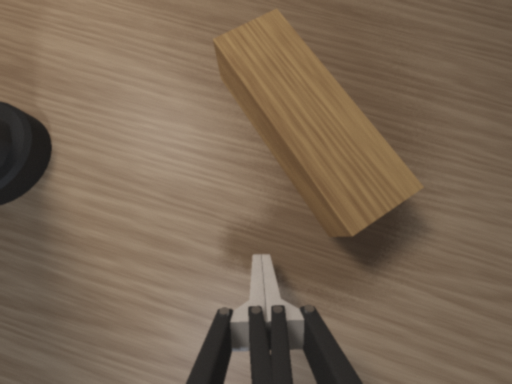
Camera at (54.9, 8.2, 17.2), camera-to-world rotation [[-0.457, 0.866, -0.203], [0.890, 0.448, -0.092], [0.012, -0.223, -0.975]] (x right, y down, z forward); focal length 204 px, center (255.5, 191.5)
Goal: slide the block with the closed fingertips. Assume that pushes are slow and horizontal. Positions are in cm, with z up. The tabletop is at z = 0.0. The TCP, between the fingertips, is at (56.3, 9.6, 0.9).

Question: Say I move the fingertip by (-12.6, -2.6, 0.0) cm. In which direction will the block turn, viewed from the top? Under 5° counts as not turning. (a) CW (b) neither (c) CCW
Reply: b

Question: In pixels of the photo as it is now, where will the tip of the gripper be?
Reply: (298, 118)

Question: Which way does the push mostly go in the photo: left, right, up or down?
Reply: up

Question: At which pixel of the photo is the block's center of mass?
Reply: (302, 122)

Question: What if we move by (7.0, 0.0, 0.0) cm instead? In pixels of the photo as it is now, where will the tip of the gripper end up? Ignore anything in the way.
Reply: (215, 359)
